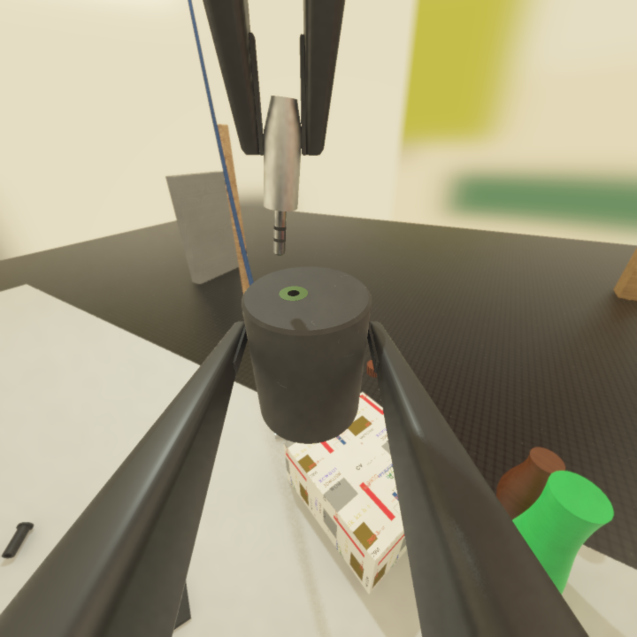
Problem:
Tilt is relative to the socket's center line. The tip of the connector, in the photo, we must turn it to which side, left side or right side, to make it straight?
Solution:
right
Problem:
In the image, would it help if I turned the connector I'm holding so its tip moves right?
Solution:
Yes
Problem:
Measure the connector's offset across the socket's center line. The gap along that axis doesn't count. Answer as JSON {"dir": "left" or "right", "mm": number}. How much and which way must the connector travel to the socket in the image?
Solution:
{"dir": "right", "mm": 3.7}
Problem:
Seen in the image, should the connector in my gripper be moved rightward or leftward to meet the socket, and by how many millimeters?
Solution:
Rightward, 3.7 mm
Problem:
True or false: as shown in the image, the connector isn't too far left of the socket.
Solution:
False
